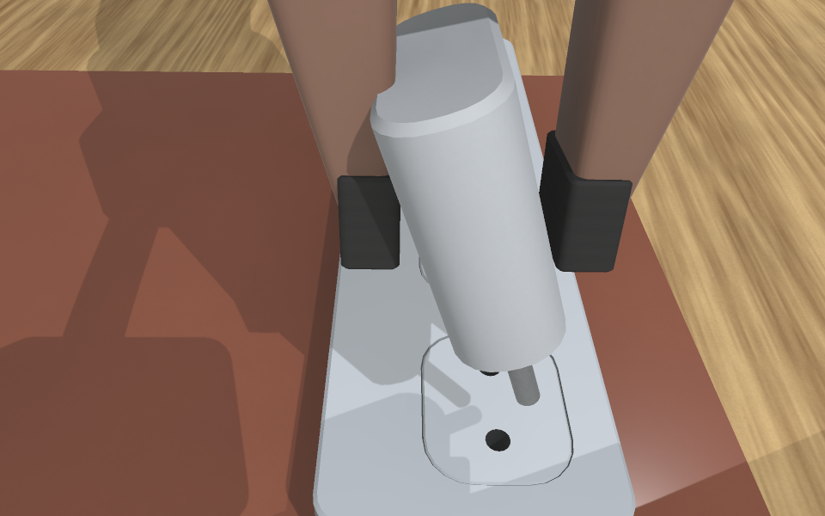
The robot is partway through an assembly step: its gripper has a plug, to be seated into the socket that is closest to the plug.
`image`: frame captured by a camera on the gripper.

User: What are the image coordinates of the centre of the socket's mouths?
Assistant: [493, 401]
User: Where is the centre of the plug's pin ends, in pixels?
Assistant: [521, 359]
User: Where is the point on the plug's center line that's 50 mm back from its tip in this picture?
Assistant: [457, 131]
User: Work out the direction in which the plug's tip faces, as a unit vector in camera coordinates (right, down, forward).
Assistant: [0.29, 0.76, 0.59]
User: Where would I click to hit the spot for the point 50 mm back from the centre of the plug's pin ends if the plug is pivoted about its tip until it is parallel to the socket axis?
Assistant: [570, 132]
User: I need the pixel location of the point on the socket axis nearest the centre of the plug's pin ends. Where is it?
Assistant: [504, 340]
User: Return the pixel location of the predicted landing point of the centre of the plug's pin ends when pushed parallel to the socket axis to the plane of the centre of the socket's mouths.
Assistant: [508, 420]
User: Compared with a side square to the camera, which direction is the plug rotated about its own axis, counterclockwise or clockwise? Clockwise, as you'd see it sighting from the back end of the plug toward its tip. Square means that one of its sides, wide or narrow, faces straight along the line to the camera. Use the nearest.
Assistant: Clockwise
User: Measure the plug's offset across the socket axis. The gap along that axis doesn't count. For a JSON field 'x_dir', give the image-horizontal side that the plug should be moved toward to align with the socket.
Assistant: left
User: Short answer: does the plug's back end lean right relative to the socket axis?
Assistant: No
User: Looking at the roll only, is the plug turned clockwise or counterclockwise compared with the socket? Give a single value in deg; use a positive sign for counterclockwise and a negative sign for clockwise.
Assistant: 0
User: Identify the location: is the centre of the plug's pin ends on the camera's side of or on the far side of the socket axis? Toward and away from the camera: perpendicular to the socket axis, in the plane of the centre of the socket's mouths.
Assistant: Camera's side
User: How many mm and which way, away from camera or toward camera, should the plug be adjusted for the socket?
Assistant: 3.8 mm away from the camera.
